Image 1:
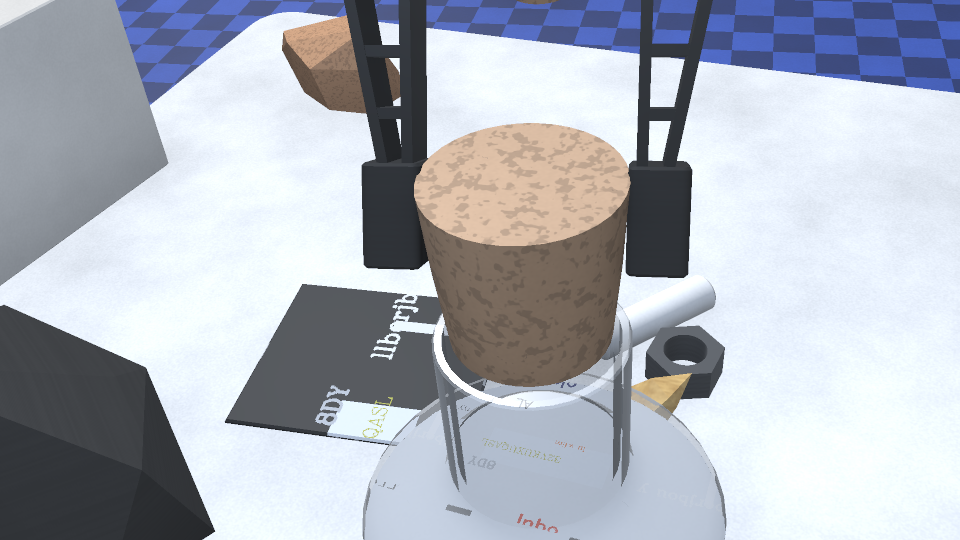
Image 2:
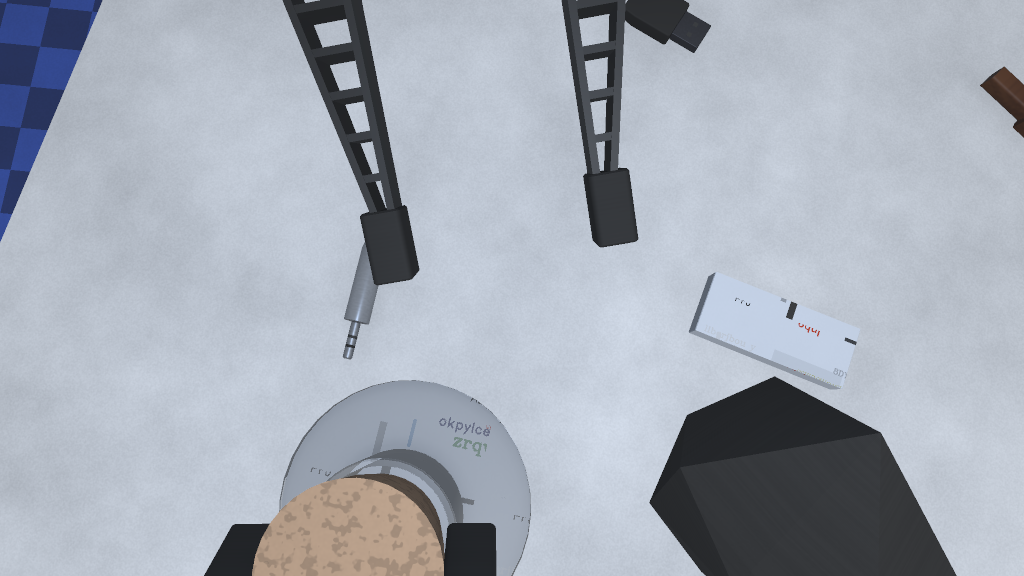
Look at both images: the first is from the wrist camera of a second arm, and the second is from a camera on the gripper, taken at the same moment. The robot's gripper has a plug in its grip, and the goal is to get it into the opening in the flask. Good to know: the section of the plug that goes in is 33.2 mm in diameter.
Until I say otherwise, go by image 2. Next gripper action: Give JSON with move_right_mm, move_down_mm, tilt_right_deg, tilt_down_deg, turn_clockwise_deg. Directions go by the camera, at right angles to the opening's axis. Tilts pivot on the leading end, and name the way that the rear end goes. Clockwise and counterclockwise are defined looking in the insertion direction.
{"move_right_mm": 0.0, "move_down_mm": 0.1, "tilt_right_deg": 0, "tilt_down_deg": 0, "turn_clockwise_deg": 0}
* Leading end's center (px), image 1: (530, 327)
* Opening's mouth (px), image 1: (531, 334)
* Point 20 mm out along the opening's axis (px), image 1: (526, 249)
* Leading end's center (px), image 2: (377, 540)
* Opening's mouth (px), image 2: (378, 539)
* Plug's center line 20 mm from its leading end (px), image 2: (361, 560)
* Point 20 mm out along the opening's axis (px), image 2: (362, 558)
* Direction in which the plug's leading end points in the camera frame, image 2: [-0.03, 0.17, 0.98]
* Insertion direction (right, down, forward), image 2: [-0.02, 0.18, 0.98]
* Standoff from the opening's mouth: 1.8 mm
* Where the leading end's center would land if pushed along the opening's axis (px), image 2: (378, 538)
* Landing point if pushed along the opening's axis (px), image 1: (531, 334)
